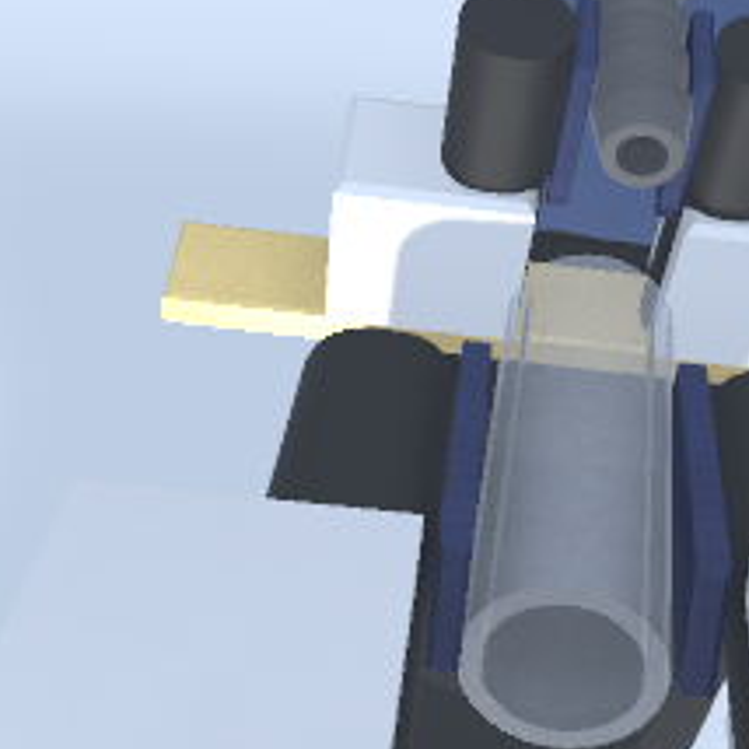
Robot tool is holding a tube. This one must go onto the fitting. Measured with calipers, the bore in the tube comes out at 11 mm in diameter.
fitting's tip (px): (641, 156)
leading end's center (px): (589, 322)
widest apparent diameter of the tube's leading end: 166 px
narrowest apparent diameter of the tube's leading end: 135 px
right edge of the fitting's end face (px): (684, 156)
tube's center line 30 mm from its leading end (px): (567, 608)
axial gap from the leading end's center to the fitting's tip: 25 mm
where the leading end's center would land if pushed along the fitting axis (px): (592, 121)

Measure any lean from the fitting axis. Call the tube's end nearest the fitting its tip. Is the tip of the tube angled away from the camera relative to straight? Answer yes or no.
yes

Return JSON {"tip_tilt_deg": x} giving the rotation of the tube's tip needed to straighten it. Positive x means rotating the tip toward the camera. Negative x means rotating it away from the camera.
{"tip_tilt_deg": 10}

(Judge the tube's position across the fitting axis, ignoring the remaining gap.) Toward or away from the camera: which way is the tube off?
Toward the camera

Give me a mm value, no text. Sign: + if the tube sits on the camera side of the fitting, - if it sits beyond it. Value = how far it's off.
4

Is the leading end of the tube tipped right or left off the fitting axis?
right

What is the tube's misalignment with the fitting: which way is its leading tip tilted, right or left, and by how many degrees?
Right, 2 degrees
